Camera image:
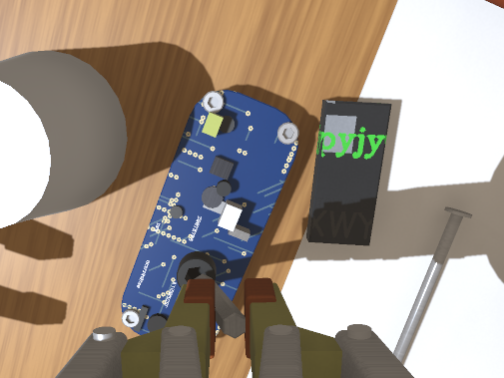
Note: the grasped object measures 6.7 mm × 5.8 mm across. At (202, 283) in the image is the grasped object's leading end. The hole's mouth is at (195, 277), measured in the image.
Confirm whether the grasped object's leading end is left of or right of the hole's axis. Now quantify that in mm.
Right, 2.5 mm
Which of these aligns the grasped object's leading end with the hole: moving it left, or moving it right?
Left
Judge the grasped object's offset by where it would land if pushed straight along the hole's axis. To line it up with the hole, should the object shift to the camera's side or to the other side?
the camera's side
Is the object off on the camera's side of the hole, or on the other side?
the other side
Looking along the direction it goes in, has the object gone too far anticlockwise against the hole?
Yes
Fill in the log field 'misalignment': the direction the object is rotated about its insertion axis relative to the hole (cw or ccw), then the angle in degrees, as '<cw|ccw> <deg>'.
ccw 23
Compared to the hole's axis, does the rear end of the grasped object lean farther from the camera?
No
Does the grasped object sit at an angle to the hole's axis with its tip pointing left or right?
Left
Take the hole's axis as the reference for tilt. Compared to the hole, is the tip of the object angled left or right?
Left.
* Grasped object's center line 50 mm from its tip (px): (231, 321)
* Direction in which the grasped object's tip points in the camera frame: [-0.12, -0.27, 0.96]
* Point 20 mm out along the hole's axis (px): (192, 295)
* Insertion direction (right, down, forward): [0.07, -0.36, 0.93]
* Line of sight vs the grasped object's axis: 14°
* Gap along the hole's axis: 2.8 mm
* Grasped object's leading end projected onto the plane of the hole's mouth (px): (203, 280)
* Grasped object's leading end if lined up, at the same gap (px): (195, 279)
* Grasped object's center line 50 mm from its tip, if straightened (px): (195, 339)
